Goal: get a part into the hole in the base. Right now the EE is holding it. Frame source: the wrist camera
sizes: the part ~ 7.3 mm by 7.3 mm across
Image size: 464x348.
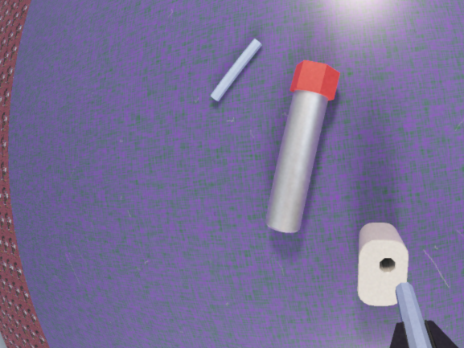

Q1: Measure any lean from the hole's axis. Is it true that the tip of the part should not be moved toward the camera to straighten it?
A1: Yes

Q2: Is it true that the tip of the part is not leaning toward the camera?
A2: No

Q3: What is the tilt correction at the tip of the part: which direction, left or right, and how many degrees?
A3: Left, 2°

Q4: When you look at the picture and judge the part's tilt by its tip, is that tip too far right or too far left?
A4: The tip is too far right.

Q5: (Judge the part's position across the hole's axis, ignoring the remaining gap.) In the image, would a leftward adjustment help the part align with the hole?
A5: Yes

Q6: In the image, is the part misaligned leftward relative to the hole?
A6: No
